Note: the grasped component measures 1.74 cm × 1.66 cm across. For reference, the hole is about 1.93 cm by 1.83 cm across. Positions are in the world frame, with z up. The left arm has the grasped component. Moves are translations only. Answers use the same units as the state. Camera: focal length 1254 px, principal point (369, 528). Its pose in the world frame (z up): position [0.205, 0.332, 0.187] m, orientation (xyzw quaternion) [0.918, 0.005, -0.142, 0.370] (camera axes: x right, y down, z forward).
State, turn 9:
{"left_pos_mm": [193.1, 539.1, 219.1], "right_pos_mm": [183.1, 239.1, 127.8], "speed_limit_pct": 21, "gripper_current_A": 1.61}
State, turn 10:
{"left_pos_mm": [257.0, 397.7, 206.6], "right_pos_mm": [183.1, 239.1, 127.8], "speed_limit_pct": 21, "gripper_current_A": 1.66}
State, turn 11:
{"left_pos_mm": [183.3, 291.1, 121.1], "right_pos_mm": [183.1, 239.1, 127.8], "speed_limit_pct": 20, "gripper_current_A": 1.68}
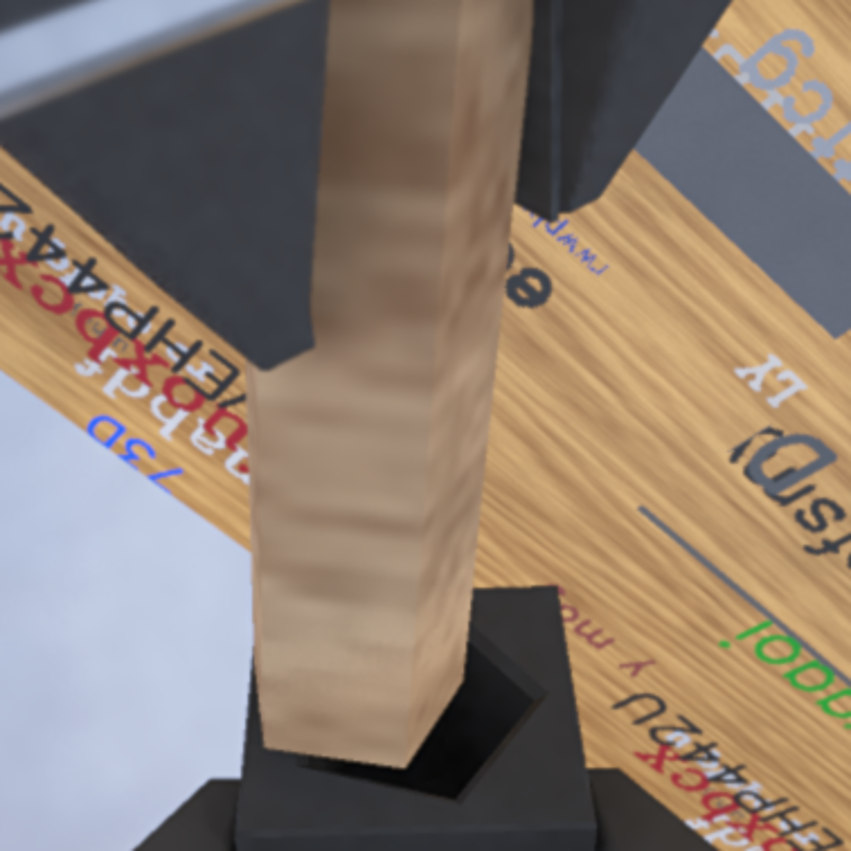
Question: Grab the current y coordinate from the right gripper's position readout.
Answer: 239.1 mm
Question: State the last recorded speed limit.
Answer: 20%
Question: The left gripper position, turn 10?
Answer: [257.0, 397.7, 206.6]
